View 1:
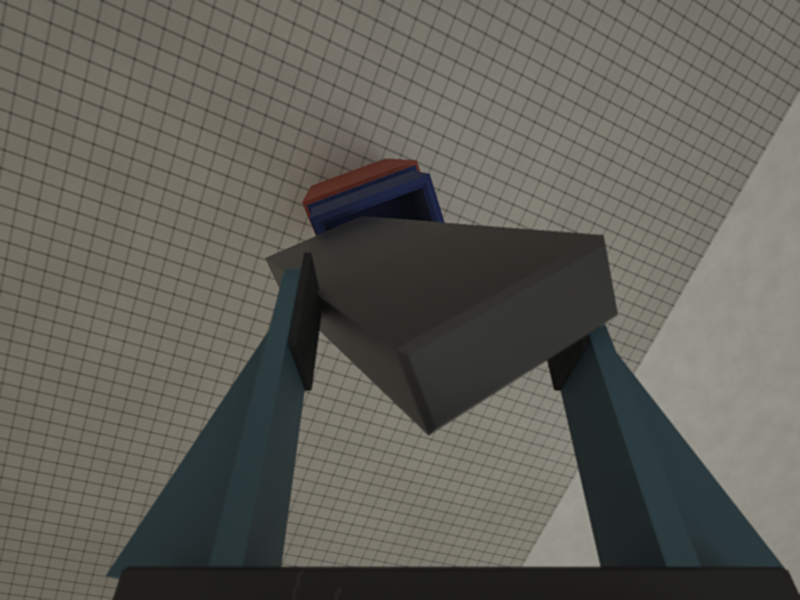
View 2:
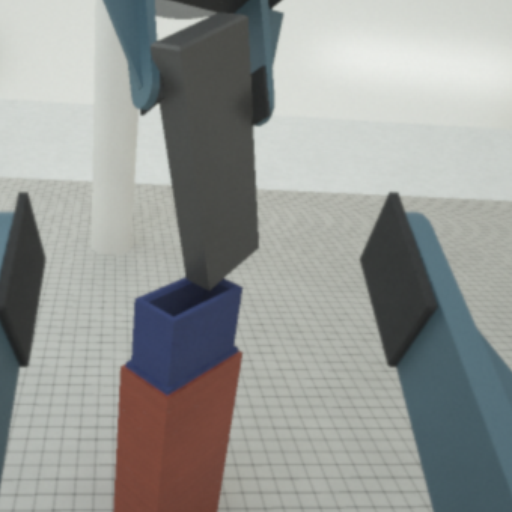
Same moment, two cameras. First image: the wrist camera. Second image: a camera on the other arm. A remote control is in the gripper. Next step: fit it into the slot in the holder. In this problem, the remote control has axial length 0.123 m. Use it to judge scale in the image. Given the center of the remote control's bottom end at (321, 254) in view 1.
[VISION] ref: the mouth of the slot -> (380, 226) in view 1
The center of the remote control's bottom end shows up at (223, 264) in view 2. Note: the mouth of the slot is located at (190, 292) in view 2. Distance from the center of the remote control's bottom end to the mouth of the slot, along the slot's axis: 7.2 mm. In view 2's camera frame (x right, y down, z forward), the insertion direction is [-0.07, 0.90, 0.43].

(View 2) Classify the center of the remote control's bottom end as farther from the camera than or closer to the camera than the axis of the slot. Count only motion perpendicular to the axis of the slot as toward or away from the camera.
farther
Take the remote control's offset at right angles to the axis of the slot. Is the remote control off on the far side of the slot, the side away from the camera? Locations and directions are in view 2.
Yes
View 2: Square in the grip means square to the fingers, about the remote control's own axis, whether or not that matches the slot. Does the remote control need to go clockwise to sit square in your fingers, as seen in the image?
Yes
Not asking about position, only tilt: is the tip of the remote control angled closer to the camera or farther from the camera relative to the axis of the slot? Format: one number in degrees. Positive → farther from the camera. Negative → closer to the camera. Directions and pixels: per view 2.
+13
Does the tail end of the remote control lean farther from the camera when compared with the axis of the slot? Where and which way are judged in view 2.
no
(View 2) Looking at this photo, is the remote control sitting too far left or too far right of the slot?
It's sitting too far right.
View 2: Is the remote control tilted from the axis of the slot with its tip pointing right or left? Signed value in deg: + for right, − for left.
+11
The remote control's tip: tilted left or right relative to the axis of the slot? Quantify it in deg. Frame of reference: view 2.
right, 11°
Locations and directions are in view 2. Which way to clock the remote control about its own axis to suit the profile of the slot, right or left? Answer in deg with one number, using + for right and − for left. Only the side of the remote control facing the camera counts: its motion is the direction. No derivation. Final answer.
0
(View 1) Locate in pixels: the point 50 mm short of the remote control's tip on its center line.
(365, 271)
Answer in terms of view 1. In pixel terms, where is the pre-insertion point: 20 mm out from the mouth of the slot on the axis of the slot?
(386, 234)
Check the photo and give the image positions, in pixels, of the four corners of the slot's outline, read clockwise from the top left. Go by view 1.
(323, 224), (423, 187), (435, 227), (339, 263)
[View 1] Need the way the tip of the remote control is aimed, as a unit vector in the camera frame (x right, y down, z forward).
[-0.42, -0.20, 0.89]
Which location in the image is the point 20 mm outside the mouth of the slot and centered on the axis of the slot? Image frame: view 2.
(194, 257)
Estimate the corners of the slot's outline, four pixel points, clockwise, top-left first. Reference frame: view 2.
(147, 299), (205, 273), (231, 286), (173, 314)
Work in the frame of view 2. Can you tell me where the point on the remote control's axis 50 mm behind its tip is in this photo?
(215, 184)
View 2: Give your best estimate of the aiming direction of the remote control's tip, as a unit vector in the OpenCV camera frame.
[0.14, 0.79, 0.60]
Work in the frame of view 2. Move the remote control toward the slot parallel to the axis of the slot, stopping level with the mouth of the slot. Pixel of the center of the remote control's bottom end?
(222, 276)
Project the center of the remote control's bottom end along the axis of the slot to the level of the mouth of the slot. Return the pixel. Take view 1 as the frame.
(322, 250)
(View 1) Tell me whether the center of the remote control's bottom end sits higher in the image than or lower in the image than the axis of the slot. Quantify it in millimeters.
lower, 9.8 mm
